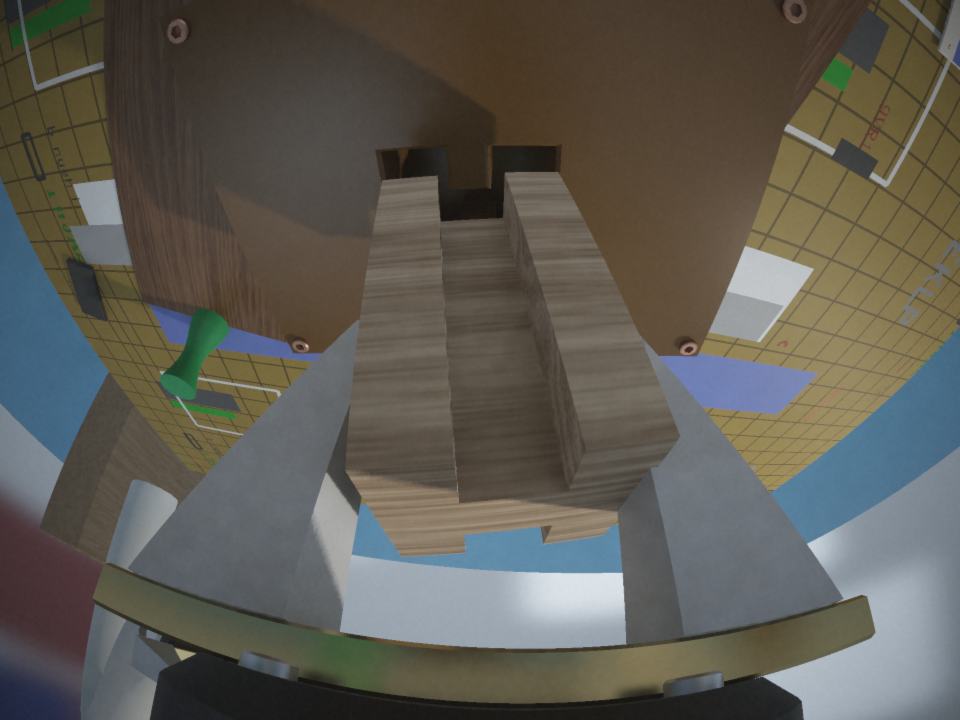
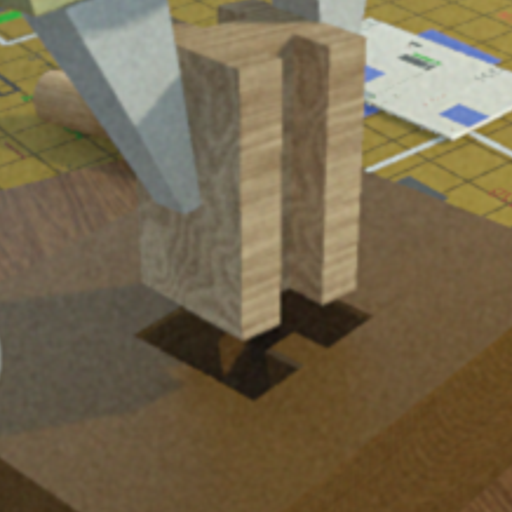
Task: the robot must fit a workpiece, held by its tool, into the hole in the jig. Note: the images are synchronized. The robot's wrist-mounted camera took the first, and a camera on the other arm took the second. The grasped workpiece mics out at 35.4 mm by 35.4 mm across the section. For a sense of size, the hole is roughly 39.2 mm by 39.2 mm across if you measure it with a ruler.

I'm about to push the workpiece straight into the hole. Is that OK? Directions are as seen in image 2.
No. Tilt the workpiece's rear end 7° left and 5° toward the camera, pivoting on its tip. Turn it 3° counterclockwise, as seen from its rear end. Then slide it straight in.
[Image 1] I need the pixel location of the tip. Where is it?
x=472, y=244
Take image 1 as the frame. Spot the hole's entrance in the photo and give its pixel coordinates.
x=471, y=221
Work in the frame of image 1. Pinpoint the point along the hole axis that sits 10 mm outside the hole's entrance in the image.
x=469, y=244
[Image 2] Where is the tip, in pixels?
x=249, y=286
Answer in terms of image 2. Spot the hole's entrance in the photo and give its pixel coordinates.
x=254, y=325
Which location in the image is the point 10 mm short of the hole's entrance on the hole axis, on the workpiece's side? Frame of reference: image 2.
x=249, y=291
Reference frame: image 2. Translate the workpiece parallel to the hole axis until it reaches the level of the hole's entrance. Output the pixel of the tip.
x=254, y=323
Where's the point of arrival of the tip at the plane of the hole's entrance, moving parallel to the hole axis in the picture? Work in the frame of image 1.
x=475, y=219
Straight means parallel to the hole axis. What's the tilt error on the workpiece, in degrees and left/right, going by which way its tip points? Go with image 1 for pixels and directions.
8° left
